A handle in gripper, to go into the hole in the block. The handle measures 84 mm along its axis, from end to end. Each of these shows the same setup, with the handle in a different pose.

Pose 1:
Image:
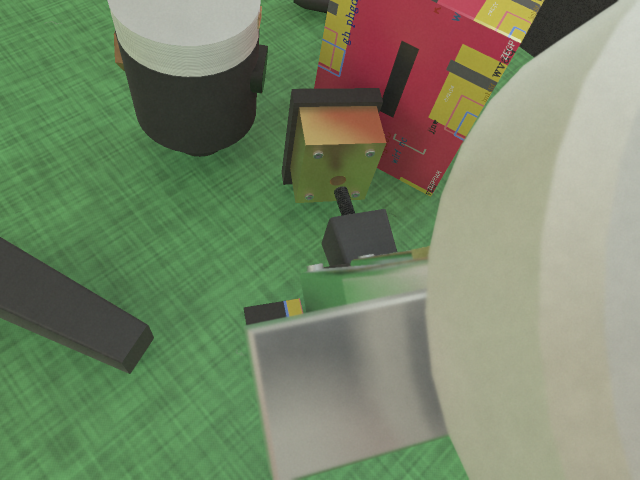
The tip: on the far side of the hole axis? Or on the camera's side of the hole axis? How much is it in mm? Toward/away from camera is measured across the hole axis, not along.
Camera's side, 1.5 mm
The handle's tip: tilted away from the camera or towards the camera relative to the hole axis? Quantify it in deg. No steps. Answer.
Towards, 3°

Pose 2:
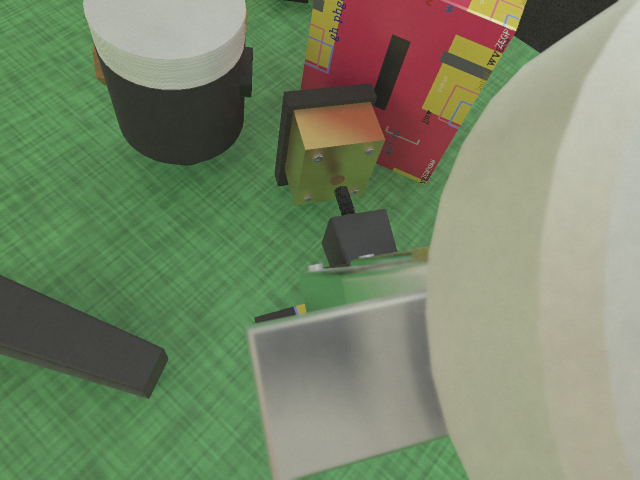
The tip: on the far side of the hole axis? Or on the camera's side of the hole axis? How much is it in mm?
Far side, 0.2 mm
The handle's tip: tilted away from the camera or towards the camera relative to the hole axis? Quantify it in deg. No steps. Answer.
Towards, 1°

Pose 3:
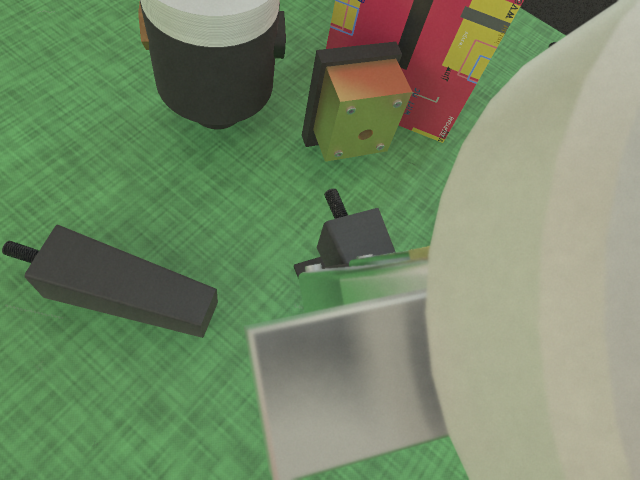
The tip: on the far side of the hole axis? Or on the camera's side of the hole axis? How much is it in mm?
Camera's side, 9.8 mm
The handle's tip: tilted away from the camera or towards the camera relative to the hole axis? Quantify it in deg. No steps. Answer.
Towards, 1°

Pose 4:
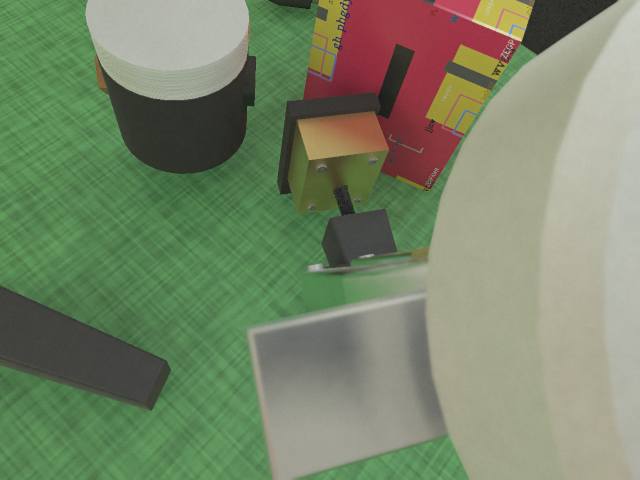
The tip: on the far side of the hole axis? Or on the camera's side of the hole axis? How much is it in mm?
0.0 mm
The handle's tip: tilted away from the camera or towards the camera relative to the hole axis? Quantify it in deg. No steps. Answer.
0°

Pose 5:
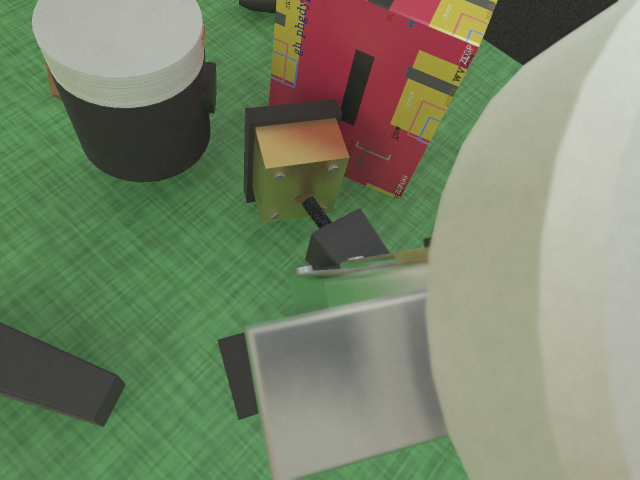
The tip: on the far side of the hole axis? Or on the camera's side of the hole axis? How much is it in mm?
Far side, 1.4 mm
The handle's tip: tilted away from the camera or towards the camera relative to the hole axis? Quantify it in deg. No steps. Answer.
Towards, 4°

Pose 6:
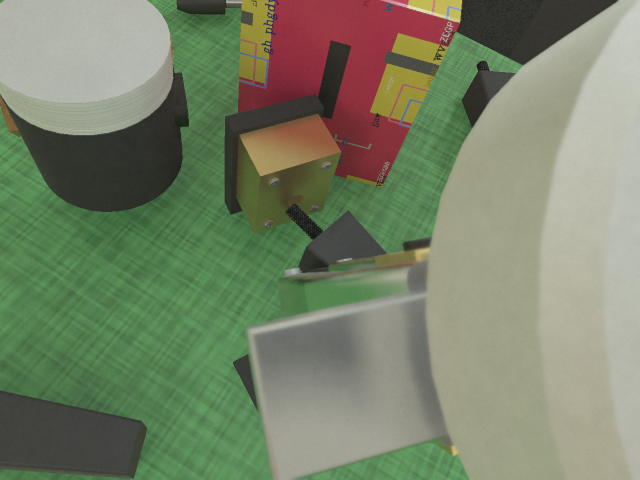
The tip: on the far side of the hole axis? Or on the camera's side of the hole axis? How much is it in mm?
Far side, 1.4 mm
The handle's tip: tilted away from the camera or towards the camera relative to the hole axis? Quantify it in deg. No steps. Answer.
Towards, 11°

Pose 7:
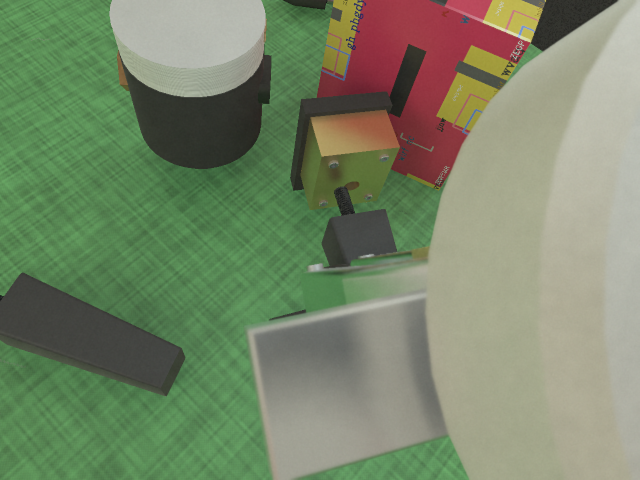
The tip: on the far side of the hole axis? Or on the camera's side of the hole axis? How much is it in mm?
Camera's side, 5.1 mm
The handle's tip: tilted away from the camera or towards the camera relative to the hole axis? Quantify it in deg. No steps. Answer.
0°

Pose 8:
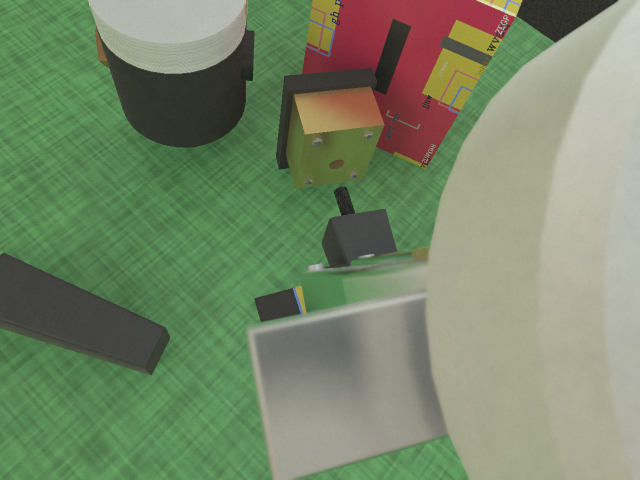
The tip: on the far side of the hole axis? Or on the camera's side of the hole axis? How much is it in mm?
Far side, 0.7 mm
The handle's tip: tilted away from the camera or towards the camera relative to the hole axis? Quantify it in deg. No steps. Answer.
Away, 2°
